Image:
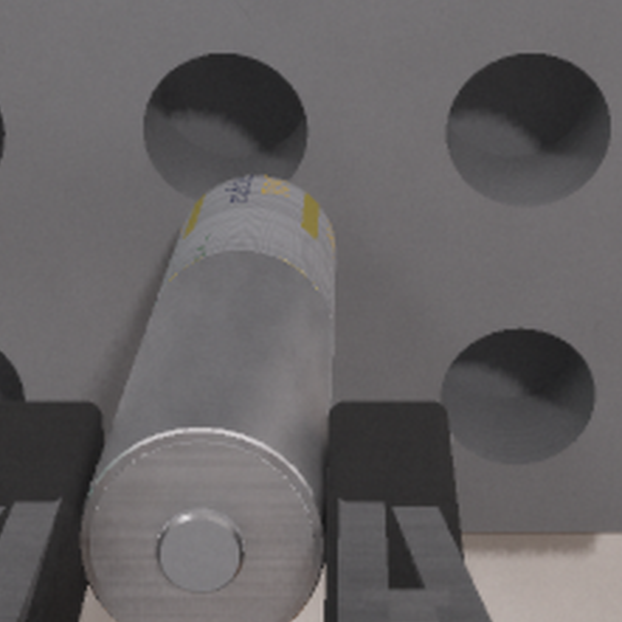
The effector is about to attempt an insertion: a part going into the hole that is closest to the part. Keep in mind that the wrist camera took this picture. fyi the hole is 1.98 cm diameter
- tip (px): (257, 250)
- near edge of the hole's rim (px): (238, 54)
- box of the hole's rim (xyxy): [143, 53, 307, 206]
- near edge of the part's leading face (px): (270, 176)
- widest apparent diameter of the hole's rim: 165 px
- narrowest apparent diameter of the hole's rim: 152 px
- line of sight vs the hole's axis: 22°
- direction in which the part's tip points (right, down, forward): [0.00, -0.20, 0.98]
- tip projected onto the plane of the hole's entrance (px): (262, 217)
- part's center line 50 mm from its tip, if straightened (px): (223, 511)

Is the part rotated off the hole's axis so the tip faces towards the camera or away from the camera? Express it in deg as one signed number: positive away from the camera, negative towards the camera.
6

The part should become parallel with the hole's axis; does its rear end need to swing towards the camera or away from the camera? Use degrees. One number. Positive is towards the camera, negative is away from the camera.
-6

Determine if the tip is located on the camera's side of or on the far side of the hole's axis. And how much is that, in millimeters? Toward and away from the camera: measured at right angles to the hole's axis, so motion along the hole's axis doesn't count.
far side, 10.3 mm

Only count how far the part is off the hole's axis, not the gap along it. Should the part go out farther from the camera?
No
